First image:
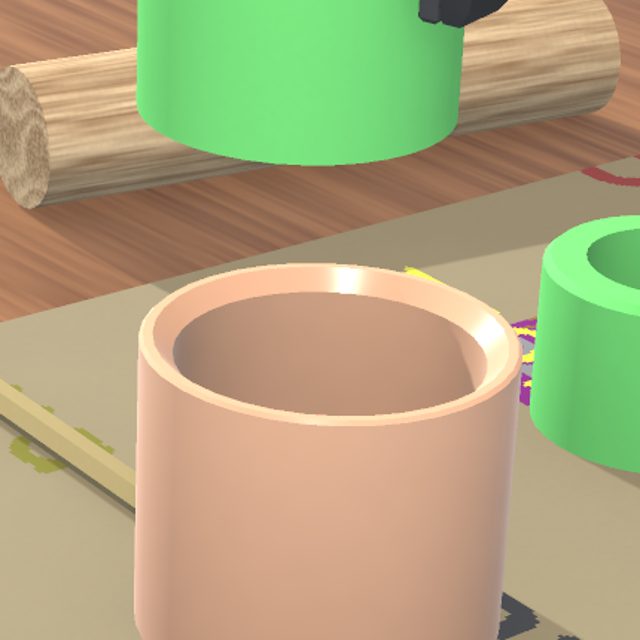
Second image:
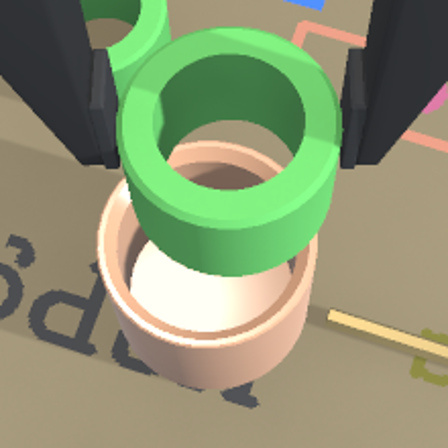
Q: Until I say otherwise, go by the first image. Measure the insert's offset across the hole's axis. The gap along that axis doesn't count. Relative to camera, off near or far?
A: Far
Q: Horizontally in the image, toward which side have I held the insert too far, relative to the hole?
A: The left.
